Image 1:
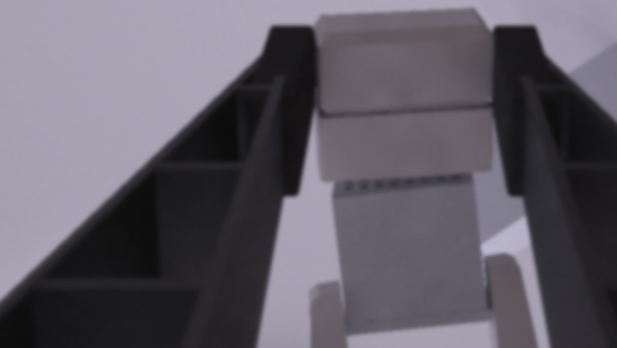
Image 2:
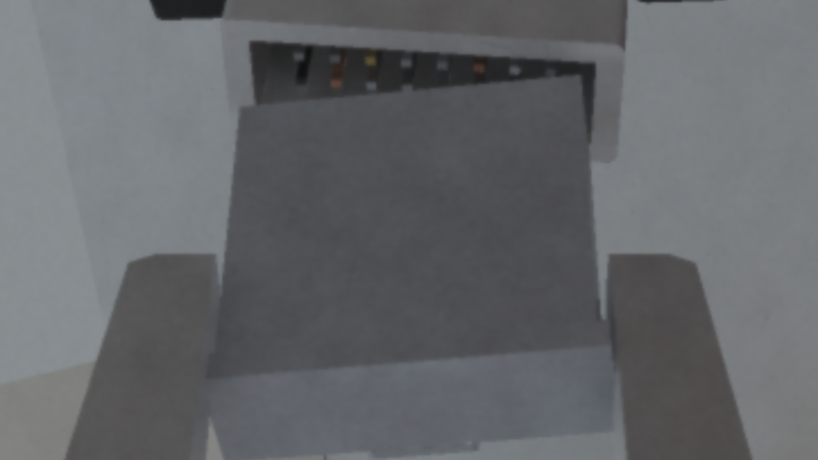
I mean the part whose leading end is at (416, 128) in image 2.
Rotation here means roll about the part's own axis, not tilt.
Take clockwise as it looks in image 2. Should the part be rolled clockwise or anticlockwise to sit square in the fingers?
clockwise
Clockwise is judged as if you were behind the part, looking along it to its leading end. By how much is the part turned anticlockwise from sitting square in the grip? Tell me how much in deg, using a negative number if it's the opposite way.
7.3
